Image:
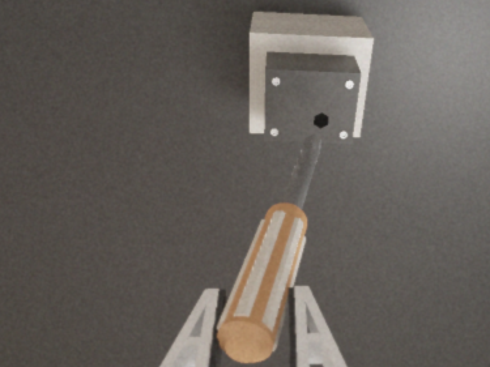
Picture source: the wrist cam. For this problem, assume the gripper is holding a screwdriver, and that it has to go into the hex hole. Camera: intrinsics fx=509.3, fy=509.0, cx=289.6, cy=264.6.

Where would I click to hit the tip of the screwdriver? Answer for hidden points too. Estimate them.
[313, 141]
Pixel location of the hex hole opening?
[321, 120]
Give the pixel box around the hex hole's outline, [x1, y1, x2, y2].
[313, 112, 328, 128]
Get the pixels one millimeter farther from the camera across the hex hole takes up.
1.8
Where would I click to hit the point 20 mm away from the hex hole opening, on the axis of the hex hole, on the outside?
[323, 136]
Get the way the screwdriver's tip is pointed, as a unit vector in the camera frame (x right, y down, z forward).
[0.17, -0.59, 0.79]
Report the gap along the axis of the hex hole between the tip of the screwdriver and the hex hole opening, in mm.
31.9 mm
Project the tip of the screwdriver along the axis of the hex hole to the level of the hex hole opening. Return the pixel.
[310, 115]
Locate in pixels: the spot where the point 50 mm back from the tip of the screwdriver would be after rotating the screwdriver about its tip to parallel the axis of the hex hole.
[320, 195]
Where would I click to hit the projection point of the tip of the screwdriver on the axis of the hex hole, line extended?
[325, 147]
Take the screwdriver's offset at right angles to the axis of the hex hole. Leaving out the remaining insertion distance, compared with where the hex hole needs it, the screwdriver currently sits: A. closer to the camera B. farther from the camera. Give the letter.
A
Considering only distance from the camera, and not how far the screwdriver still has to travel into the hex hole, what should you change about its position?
Move it farther from the camera
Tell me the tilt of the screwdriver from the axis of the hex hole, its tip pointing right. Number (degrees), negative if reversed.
11
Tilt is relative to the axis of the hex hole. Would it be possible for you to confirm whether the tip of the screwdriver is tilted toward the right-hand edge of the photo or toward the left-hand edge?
It is tilted toward the right-hand edge.
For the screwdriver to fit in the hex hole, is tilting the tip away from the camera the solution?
No
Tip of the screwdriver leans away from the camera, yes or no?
Yes
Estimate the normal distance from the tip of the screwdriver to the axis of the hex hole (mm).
6.4 mm
